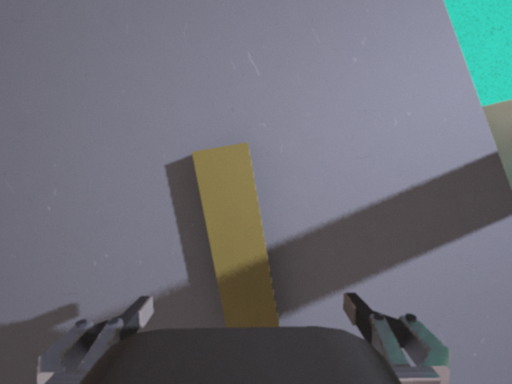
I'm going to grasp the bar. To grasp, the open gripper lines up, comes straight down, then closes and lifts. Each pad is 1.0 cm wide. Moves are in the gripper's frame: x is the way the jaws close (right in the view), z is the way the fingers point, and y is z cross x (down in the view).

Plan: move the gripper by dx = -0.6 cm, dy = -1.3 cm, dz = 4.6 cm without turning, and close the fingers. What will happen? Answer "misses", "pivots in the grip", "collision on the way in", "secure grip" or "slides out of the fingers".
secure grip

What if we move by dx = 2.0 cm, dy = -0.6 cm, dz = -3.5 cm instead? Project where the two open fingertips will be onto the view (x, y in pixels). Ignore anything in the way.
[167, 333] and [414, 329]

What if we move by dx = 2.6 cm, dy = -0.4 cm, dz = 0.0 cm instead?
[197, 296] and [388, 293]

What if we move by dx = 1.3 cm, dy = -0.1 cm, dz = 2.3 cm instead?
[186, 283] and [351, 280]
